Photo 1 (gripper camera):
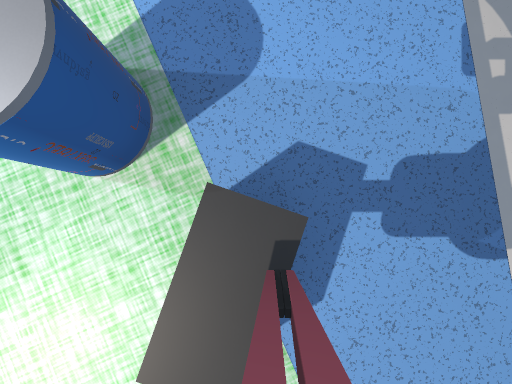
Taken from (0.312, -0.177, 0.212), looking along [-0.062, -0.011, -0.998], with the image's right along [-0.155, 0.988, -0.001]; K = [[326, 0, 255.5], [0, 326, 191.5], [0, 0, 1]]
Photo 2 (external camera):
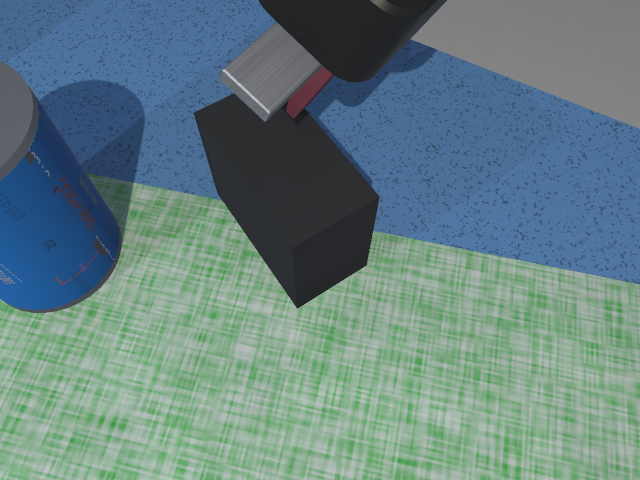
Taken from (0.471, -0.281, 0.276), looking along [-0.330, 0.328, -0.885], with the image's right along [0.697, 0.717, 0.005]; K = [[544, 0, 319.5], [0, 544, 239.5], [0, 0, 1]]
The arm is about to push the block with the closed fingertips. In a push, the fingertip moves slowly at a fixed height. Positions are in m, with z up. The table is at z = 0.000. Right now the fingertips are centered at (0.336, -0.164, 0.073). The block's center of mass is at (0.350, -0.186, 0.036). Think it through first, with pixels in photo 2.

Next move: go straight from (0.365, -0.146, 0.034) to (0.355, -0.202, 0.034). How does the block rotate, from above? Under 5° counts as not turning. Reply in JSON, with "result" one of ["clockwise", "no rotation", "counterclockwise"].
Center of mass: (286, 194)
Path: (359, 170) to (270, 221)
Looking along the push, its line passes 0.007 m left of the center of mass.
Pushing on the left turns it clockwise.
Answer: {"result": "clockwise"}
